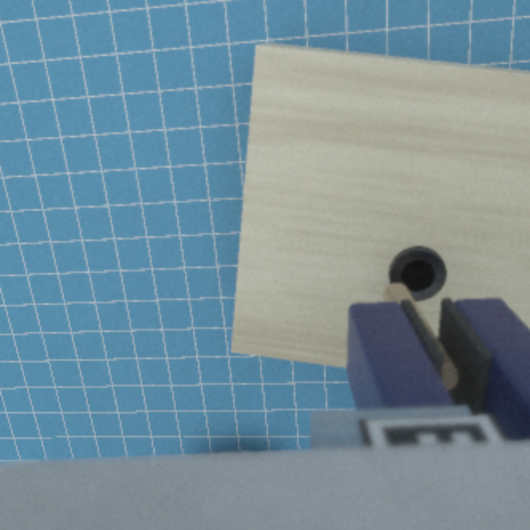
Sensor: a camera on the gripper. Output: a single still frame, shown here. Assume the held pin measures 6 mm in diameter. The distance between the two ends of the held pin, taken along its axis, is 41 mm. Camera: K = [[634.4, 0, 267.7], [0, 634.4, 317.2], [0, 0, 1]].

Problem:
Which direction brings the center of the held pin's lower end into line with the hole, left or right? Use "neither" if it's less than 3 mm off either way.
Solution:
Right
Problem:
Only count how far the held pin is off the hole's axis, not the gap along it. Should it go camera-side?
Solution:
Yes.
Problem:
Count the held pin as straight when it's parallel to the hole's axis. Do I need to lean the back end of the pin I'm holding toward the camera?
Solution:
Yes.
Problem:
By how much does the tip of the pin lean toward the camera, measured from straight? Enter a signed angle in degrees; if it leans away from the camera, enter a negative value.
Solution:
2°
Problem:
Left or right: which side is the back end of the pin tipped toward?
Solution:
Right
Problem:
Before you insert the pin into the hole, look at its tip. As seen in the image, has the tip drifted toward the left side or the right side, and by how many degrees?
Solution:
The left side, 7 degrees
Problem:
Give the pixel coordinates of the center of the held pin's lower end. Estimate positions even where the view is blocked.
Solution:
(395, 293)
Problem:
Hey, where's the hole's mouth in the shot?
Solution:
(417, 276)
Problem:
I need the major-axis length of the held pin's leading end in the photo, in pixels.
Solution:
19
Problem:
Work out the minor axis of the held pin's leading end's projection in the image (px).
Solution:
17
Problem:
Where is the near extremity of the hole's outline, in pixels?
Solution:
(414, 260)
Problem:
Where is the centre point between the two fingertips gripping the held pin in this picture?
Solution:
(422, 337)
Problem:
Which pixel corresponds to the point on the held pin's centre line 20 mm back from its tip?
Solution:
(414, 329)
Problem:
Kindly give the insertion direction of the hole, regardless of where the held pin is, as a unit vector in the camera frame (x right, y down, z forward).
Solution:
[0.11, -0.41, 0.91]
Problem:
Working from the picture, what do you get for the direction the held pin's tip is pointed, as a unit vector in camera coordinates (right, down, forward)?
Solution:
[-0.03, -0.41, 0.91]
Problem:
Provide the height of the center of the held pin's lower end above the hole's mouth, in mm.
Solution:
3.4
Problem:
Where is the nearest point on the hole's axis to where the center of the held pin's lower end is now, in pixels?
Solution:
(419, 281)
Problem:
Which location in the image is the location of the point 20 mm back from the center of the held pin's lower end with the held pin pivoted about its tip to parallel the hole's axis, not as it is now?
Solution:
(402, 329)
